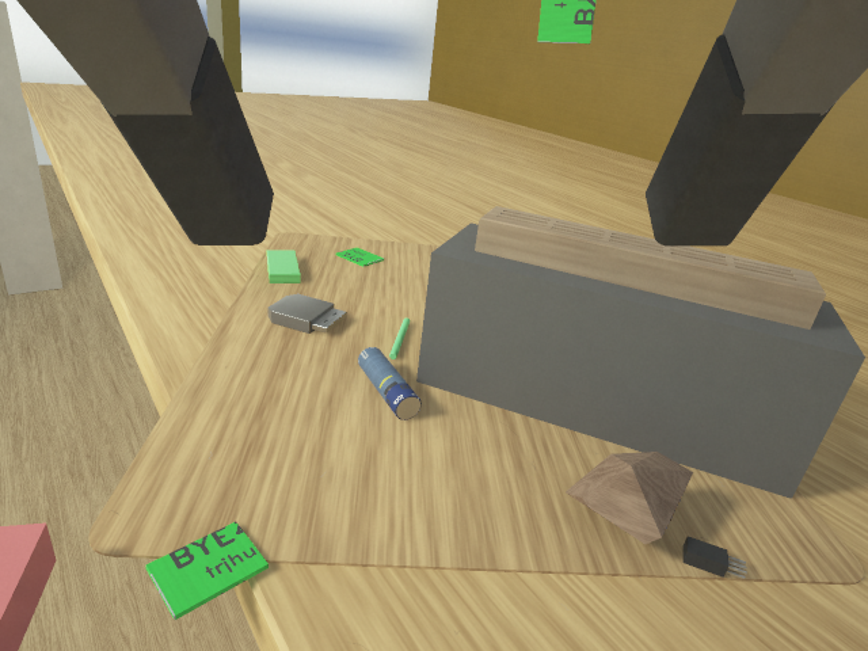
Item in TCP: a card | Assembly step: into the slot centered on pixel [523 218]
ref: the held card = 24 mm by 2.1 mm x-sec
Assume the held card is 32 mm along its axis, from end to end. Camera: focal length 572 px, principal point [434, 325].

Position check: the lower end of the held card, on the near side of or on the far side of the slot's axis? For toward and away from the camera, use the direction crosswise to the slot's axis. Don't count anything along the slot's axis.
Far side
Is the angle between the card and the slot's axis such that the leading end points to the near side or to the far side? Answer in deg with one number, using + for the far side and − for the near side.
0
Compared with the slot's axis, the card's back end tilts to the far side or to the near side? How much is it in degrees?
0°
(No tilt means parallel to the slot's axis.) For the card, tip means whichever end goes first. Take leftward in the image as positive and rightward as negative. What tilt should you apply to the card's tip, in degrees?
5°
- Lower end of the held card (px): [563, 43]
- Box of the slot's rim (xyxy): [499, 212, 548, 223]
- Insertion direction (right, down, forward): [-0.11, 0.89, 0.45]
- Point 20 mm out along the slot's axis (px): [531, 178]
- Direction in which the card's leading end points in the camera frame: [-0.03, 0.90, 0.43]
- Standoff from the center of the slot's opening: 80.4 mm
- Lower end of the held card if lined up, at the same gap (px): [556, 42]
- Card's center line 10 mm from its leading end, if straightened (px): [568, 18]
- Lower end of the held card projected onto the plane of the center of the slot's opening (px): [531, 212]
